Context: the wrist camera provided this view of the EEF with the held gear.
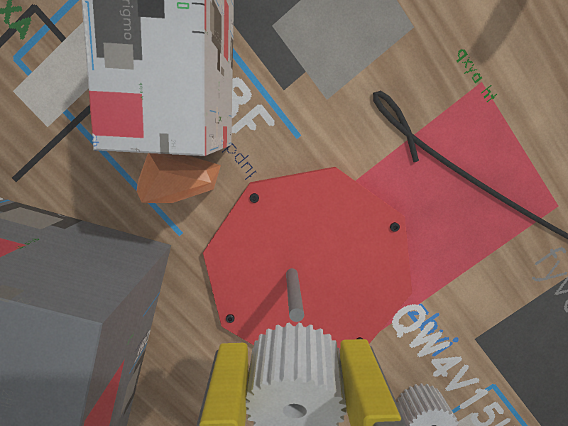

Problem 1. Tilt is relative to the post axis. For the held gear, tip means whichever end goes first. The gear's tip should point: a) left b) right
a
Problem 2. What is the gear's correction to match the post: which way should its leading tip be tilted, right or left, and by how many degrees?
Left, 5.7 degrees
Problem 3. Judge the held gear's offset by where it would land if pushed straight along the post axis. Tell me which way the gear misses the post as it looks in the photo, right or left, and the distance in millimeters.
Left, 1.9 millimeters
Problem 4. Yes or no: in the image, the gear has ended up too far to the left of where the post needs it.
Yes
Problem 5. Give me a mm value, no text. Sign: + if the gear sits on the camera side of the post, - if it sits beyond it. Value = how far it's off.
2.7
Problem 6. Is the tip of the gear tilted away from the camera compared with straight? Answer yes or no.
no
